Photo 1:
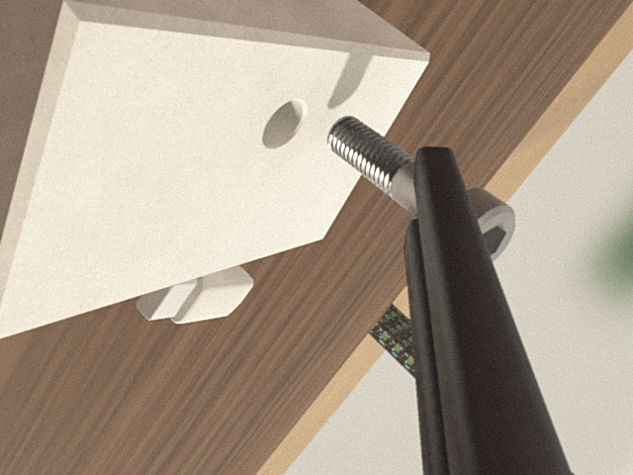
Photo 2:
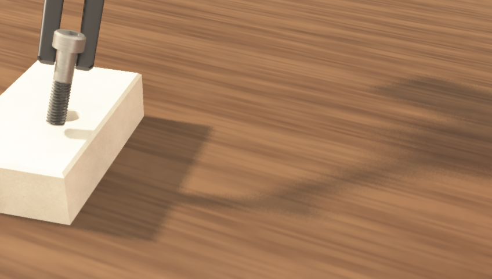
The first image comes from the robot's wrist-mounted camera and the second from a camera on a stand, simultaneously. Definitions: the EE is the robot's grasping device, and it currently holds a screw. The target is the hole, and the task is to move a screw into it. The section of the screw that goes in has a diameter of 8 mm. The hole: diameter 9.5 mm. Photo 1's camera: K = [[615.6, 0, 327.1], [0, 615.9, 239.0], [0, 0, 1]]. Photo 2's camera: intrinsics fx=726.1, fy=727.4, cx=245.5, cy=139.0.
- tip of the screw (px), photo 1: (342,133)
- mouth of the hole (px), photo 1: (285,124)
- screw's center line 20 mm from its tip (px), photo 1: (411,184)
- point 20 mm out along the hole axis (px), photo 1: (365,194)
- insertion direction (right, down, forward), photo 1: [-0.69, -0.64, 0.34]
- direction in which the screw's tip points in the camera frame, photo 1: [-0.57, -0.54, 0.62]
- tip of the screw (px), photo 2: (55,123)
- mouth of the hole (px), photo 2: (69,115)
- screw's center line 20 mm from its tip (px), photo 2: (63,76)
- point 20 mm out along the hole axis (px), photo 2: (64,73)
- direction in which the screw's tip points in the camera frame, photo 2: [-0.24, 0.92, 0.32]
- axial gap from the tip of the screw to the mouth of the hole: 3.9 mm
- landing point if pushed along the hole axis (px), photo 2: (56,131)
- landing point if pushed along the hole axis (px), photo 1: (328,121)
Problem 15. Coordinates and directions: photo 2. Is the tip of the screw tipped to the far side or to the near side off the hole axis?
near side
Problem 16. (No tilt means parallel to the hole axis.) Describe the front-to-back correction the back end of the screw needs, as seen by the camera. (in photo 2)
Leaning toward the camera
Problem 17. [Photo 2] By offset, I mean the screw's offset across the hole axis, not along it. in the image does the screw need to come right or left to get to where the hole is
right
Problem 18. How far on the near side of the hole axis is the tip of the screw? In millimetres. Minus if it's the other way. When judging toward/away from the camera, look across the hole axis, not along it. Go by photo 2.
11.8
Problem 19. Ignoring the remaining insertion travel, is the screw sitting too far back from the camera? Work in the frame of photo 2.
No.
